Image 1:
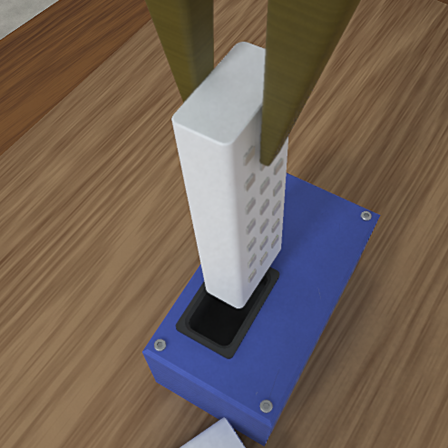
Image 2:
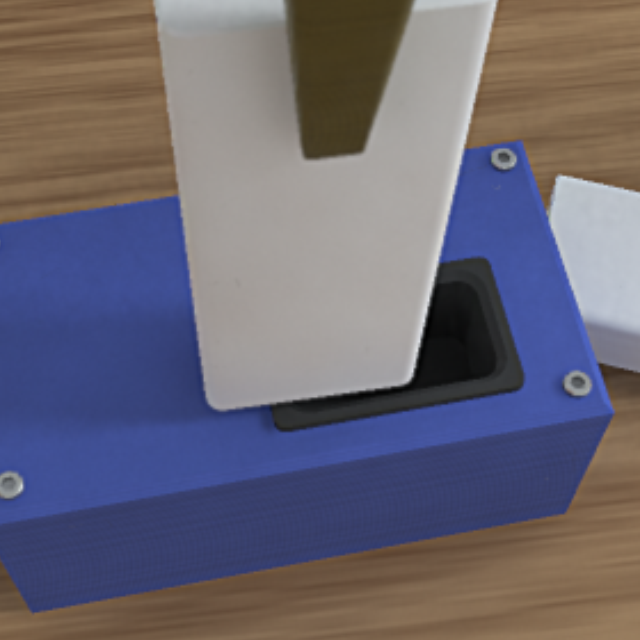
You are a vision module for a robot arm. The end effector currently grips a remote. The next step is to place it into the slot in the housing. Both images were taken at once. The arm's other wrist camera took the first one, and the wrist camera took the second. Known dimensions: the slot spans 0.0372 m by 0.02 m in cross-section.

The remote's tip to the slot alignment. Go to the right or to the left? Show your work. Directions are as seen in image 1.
Bottom at (244, 267), slot at (228, 299)
Gap along the axis ≈ 3.0 mm
Pushed straight in, it lands at (244, 270)
Its miss has a component of 14.2 px to the right
Scale that way ≈ 2.35 px/mm
Offset = 14.2 / 2.35 = 6.0 mm
=> Left
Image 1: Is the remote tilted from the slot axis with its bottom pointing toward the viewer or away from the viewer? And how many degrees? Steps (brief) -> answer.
If it were straight, the remote would be seen about 26° from end-on
It's seen about 28° from end-on
Its top leans 28 - 26 = 2° away from the viewer, so its bottom points toward the viewer
=> Toward, 2 degrees
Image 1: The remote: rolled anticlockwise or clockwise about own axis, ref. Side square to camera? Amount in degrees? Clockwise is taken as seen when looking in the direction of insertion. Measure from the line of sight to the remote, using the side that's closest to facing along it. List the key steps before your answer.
Across its bottom, its midline runs from (226, 258) to (261, 276)
Square to the camera, that would run from (223, 268) to (264, 266)
So it's rolled about 34° clockwise
=> Clockwise, 34 degrees
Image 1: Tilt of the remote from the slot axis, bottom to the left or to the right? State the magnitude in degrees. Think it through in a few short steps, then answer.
Bottom at (244, 267)
50 mm back along its center line: (240, 200)
If it were straight, that would be at (247, 203)
The difference has a component of 7.5 px to the left
At about 2.9 px/mm, that's 7.5 / 2.9 = 2.6 mm
Its top leans asin(2.6 / 50) = 3° that way, so its bottom points to the right
=> Right, 3 degrees
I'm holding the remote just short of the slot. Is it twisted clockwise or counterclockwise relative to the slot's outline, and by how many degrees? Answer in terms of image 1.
Clockwise, 2 degrees.
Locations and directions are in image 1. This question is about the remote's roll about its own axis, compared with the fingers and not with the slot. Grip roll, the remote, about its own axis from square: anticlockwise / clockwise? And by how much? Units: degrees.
0 degrees
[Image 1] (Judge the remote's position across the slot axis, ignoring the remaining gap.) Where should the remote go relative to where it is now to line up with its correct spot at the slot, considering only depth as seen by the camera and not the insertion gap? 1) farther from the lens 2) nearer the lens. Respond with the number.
2
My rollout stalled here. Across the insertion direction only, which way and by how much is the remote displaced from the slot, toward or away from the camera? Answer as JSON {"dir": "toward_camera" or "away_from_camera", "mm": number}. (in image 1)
{"dir": "away_from_camera", "mm": 13.5}
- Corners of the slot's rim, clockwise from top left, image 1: (230, 254), (270, 275), (227, 348), (185, 324)
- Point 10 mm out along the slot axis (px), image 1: (228, 289)
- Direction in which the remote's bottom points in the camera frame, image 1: [0.05, 0.51, 0.86]
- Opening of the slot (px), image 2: (385, 339)
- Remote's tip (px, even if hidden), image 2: (304, 349)
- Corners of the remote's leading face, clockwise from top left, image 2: (197, 318), (393, 291), (412, 382), (210, 410)
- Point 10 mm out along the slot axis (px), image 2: (389, 311)
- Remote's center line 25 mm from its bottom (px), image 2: (306, 283)
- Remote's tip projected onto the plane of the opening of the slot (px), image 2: (304, 357)
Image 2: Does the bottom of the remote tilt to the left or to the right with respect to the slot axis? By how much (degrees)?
Left, 1 degree
